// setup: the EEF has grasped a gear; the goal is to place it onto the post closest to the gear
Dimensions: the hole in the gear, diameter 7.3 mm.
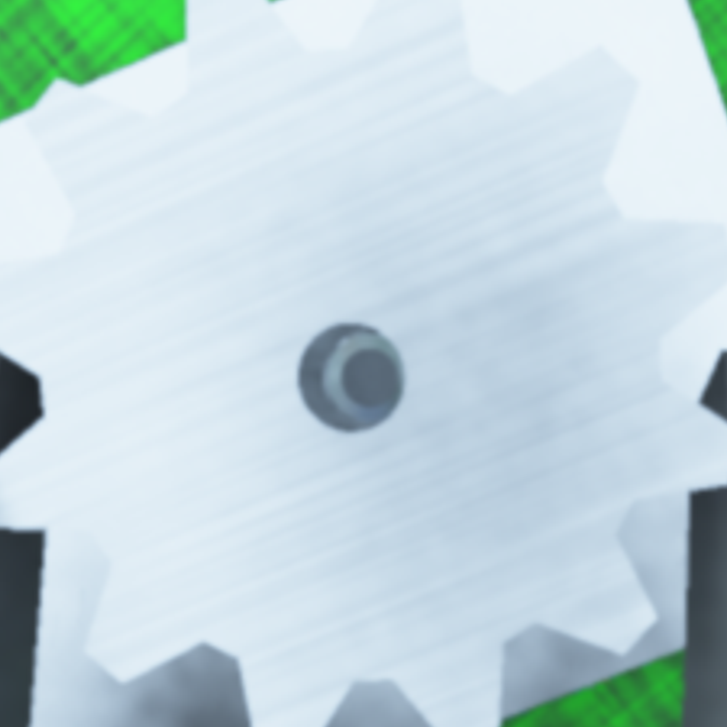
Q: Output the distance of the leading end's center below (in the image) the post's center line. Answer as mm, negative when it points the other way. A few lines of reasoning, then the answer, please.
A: Leading end at (368, 378), post at (369, 377)
Gap along the axis ≈ 1.7 mm
Pushed straight on, it lands at (369, 378)
Its miss has a component of 0.5 px toward the bottom of the picture
Scale that way ≈ 12.42 px/mm
Offset = 0.5 / 12.42 = 0.0 mm
Answer: 0.0
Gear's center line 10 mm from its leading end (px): (359, 378)
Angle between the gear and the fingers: 63°
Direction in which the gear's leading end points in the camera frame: [0.00, -0.18, 0.98]
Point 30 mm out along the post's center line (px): (335, 376)
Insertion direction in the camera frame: [0.00, -0.18, 0.98]
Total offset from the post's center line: 0.0 mm
